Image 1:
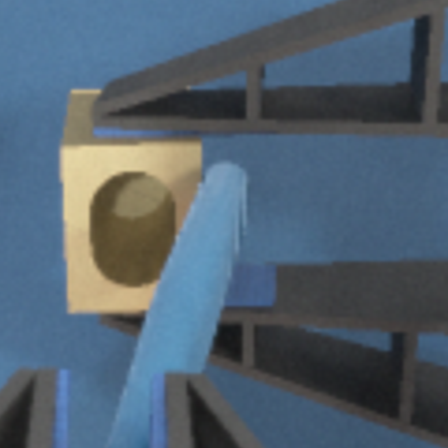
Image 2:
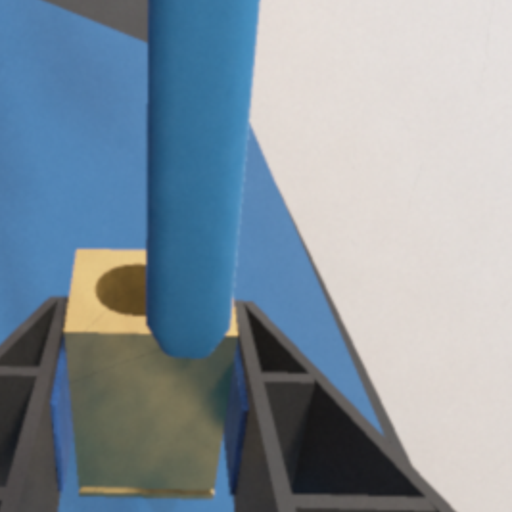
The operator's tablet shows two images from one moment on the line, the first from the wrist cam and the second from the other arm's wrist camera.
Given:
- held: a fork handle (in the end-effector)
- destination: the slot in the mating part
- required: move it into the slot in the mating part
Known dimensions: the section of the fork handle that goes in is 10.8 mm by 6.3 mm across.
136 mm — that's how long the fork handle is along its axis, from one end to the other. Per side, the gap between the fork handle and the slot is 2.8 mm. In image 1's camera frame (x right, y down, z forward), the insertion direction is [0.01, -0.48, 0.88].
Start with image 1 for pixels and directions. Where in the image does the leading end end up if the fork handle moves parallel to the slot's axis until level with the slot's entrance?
(227, 193)
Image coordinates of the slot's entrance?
(133, 230)
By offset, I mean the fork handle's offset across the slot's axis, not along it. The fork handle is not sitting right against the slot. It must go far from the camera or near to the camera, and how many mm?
Far from the camera, by 3.0 mm.
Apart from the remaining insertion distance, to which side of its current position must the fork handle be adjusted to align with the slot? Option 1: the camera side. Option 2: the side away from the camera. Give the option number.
2
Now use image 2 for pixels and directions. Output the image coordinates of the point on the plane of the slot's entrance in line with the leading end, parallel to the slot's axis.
(186, 352)
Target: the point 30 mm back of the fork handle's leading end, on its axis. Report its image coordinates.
(198, 113)
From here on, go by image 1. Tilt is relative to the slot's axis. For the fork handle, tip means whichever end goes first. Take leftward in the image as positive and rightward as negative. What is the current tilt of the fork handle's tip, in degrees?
-10°
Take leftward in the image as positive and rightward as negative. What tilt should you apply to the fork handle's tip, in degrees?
10°
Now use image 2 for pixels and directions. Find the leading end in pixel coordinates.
(186, 349)
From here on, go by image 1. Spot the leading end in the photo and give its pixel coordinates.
(227, 194)
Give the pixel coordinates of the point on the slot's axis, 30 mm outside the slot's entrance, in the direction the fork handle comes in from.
(135, 303)
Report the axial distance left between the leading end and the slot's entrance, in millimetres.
0.5 mm
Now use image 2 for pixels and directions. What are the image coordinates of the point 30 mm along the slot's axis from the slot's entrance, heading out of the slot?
(157, 82)
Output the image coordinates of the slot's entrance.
(151, 289)
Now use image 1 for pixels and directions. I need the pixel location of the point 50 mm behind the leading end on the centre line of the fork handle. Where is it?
(179, 329)
